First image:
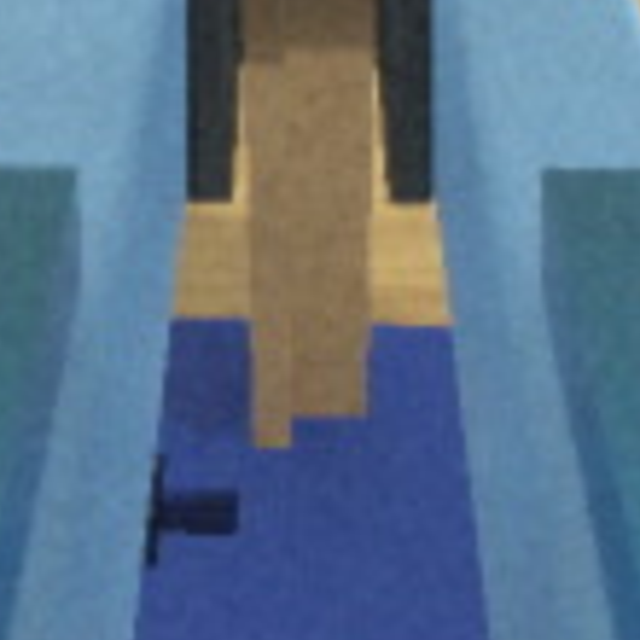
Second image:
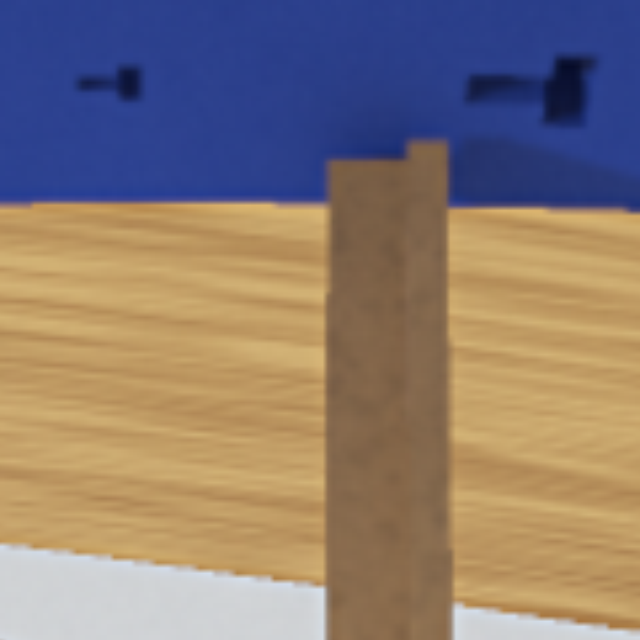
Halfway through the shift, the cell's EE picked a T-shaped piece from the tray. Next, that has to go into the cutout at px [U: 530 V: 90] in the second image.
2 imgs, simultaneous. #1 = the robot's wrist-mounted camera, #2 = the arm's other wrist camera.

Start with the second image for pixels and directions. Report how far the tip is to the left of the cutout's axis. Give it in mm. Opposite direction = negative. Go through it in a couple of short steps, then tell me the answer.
Tip at [386, 169], cutout at [530, 90]
Gap along the axis ≈ 1.2 mm
Pushed straight in, it lands at [386, 153]
Its miss has a component of 145.3 px to the left
Scale that way ≈ 15.77 px/mm
Offset = 145.3 / 15.77 = 9.2 mm
Answer: 9.2
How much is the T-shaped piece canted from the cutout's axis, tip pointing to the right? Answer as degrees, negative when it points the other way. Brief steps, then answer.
Tip at [386, 169]
30 mm back along its center line: [387, 600]
If it were straight, that would be at [392, 590]
The difference has a component of 5.8 px to the left
At about 16.65 px/mm, that's 5.8 / 16.65 = 0.3 mm
Its back end leans asin(0.3 / 30) = 1° that way, so its tip points to the right
Answer: 1
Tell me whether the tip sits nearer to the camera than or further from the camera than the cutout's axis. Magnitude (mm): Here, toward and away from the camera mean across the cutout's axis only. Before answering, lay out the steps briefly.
The second image: tip at [386, 169], cutout at [530, 90]
The first image: tip at [310, 398], cutout at [178, 510]
Let g be the gap along the axis, d the offset away from the second image's camera, and s the offset to the right in the second image
s ≈ -9.2 mm
In the second image it looks 4.7 mm out along the axis: 0.82 g + 0.57 d + 0.02 s = 4.7
In the first image it looks 6.1 mm out along the axis: 0.43 g + 0.9 d + 0.06 s = 6.1
Solving: g = 1.2 mm, d = 6.8 mm
Answer: 6.8 mm further
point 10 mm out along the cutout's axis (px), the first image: [171, 439]
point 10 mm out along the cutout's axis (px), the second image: [535, 224]
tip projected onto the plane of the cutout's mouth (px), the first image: [310, 406]
